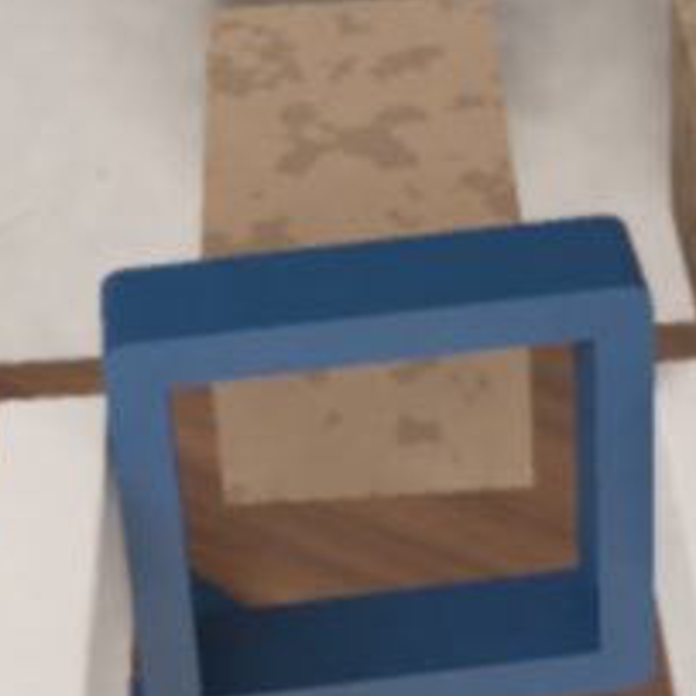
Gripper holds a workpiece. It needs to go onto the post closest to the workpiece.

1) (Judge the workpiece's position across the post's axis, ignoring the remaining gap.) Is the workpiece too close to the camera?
Yes.
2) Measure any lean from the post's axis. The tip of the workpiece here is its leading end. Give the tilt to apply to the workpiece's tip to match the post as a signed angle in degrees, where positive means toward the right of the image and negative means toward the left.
+5°
